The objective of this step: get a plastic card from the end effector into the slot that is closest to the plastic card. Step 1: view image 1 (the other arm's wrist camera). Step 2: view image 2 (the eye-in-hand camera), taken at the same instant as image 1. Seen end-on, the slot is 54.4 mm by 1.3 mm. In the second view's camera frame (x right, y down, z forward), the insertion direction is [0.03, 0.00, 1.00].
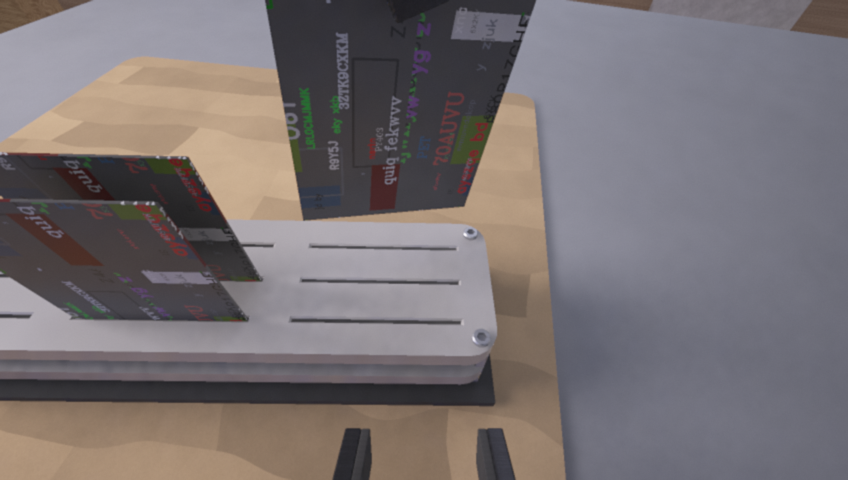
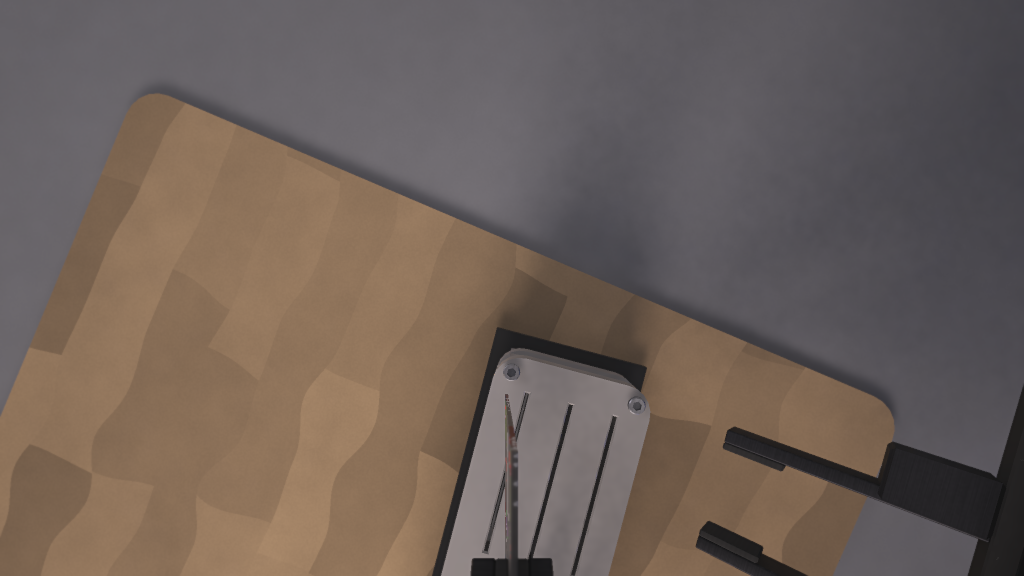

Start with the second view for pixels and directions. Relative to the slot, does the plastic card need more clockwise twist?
Yes.

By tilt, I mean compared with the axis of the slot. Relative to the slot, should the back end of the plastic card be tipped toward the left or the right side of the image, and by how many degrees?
Toward the left side, 2 degrees

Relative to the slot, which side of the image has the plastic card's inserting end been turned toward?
Left

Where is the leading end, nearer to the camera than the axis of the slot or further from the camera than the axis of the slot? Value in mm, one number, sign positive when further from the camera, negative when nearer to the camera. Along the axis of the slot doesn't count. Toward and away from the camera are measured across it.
-2.6

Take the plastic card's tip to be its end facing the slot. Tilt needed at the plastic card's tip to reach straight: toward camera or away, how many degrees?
Toward, 7°

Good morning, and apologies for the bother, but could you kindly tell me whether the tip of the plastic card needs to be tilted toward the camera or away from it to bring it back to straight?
Toward
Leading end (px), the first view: (388, 212)
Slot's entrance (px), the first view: (383, 247)
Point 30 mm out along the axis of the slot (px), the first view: (377, 186)
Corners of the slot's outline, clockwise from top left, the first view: (313, 244), (454, 246), (454, 249), (312, 247)
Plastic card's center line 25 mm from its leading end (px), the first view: (394, 152)
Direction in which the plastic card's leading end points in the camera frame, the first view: [-0.15, 0.61, 0.78]
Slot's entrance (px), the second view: (506, 472)
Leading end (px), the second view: (506, 486)
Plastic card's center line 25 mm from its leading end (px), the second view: (507, 514)
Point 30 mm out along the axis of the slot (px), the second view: (502, 512)
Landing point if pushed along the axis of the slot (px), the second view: (508, 465)
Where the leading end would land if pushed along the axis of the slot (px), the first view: (391, 247)
